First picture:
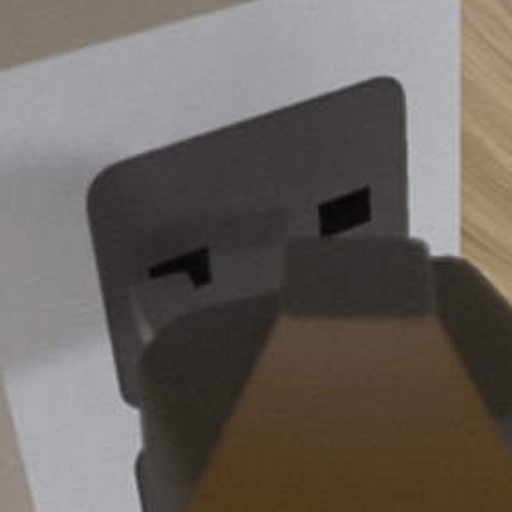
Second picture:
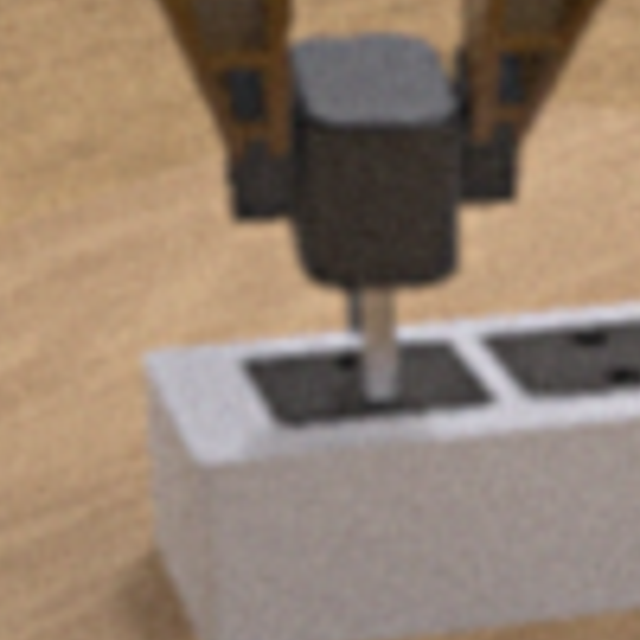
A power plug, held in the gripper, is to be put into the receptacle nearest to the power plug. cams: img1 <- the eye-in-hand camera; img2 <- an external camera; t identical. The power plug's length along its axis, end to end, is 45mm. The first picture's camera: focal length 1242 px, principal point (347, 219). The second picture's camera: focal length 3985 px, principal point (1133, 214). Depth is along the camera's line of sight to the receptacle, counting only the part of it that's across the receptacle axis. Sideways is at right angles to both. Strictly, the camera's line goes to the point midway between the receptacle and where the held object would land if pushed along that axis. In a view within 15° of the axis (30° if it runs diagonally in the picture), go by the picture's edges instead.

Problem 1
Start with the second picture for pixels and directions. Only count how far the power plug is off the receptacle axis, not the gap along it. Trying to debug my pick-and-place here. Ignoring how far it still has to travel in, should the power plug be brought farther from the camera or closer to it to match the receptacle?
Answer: Farther

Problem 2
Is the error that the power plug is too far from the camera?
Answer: No

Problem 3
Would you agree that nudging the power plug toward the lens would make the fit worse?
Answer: Yes

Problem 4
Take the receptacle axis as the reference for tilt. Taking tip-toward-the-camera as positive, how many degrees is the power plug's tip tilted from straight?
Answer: -10 degrees

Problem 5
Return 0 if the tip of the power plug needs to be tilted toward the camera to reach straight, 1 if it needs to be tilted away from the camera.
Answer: 0

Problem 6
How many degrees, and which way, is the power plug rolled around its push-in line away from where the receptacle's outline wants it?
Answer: 3° clockwise.

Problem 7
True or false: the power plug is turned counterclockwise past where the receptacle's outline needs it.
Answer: False

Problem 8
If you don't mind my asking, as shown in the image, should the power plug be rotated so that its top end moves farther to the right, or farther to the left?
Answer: Its top end should move 3° farther to the left.

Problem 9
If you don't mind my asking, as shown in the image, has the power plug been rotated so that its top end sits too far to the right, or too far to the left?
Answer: Its top end sits 3° too far to the right.

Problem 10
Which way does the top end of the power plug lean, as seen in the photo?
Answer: Right
